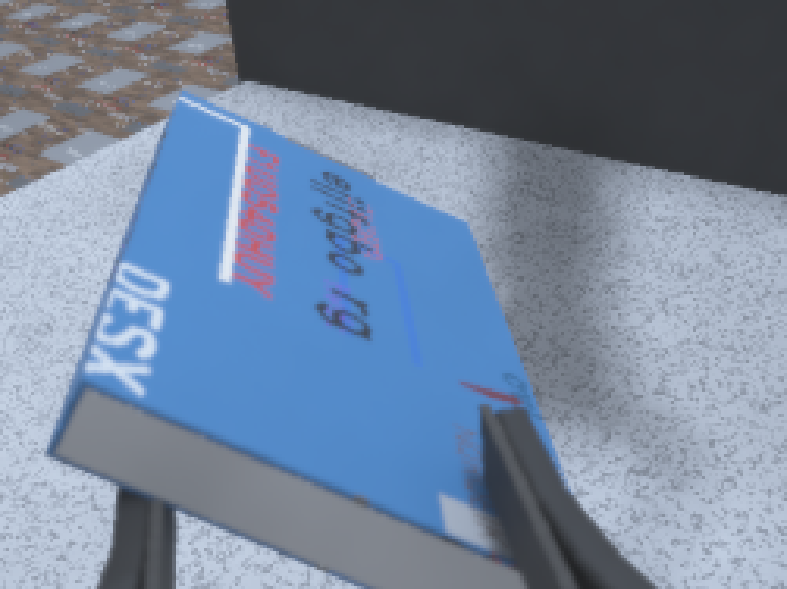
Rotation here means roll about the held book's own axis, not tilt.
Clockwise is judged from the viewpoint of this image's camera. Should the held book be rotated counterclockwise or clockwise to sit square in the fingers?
Counterclockwise

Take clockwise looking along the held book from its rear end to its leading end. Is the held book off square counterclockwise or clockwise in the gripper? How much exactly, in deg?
Clockwise, 31°

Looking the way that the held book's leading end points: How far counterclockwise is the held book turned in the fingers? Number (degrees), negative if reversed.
-31

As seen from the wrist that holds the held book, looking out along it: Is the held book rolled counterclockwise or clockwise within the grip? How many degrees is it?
Clockwise, 31°
